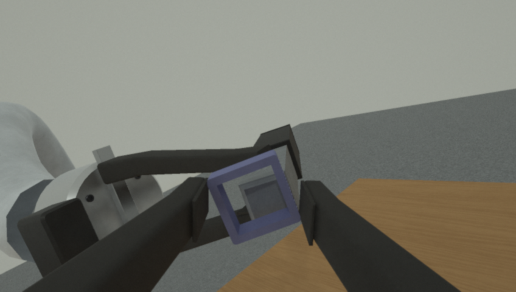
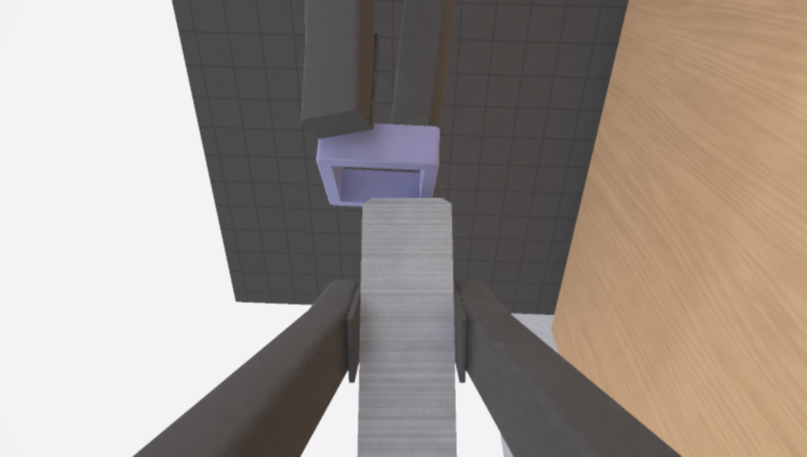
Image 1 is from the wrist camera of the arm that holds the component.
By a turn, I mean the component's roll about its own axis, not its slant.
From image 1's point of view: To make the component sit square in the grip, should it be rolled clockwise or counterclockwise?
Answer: Clockwise
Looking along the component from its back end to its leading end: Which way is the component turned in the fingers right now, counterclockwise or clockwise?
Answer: Counterclockwise
